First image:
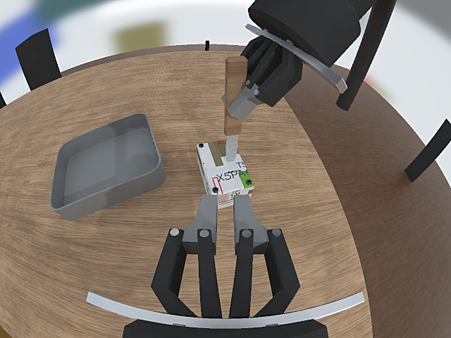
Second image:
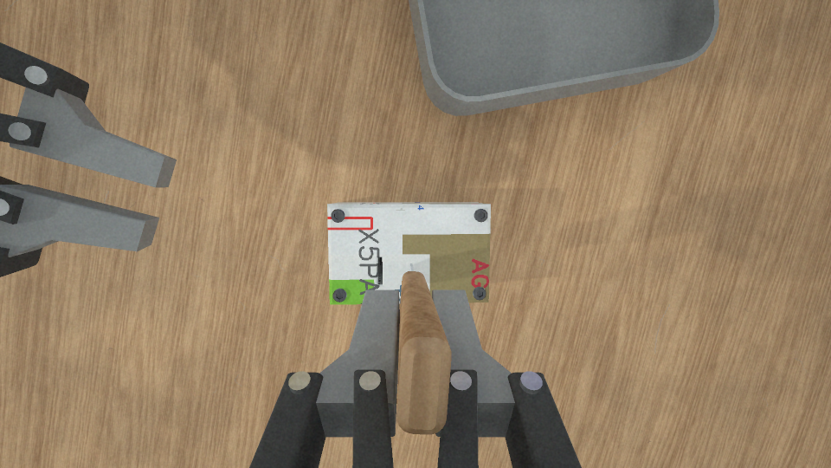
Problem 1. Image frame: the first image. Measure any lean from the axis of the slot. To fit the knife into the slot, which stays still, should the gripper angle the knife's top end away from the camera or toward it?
Angle the top end 2 degrees away from the camera.
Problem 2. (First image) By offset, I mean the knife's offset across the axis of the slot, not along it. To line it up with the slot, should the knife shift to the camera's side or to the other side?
the camera's side
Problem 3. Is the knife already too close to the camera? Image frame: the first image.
No
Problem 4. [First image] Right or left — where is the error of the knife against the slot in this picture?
Left
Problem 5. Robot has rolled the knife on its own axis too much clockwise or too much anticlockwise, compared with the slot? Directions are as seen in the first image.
clockwise
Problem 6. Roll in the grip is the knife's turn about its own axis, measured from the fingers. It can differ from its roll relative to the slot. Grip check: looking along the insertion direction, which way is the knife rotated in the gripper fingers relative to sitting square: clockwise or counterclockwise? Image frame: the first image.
Clockwise
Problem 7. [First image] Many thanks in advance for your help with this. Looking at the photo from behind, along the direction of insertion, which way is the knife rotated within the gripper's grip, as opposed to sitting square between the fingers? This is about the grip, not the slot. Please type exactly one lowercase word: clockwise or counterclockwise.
clockwise
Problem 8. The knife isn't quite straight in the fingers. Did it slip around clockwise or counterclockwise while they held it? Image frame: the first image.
It slipped around clockwise, 4 degrees.
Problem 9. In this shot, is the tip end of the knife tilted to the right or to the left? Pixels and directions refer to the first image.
It's tilted to the right.
